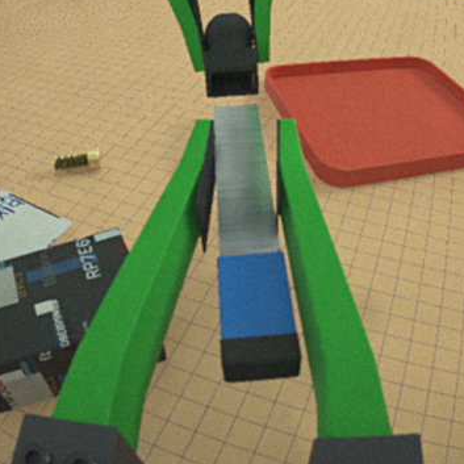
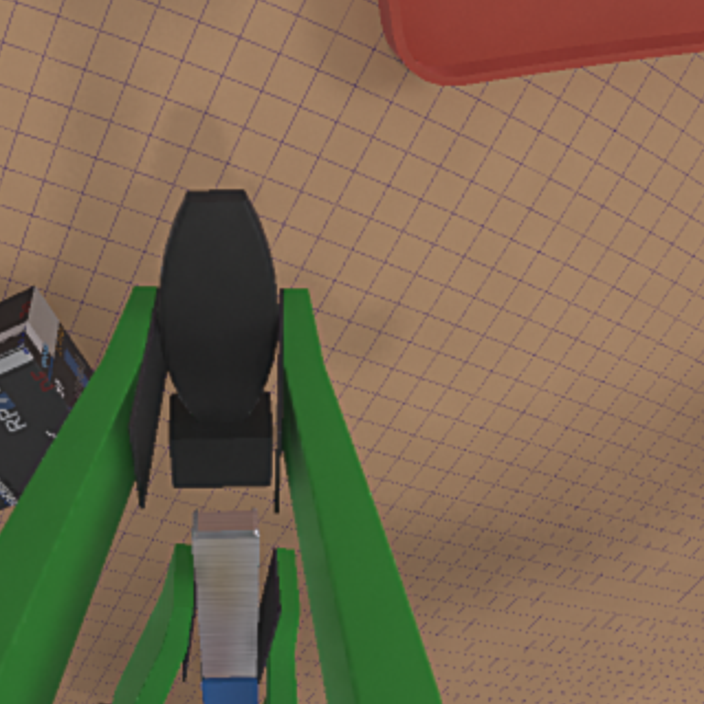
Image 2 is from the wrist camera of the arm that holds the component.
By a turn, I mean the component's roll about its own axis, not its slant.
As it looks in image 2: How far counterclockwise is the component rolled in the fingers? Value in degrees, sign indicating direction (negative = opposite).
+5

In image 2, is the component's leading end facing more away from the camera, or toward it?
Away
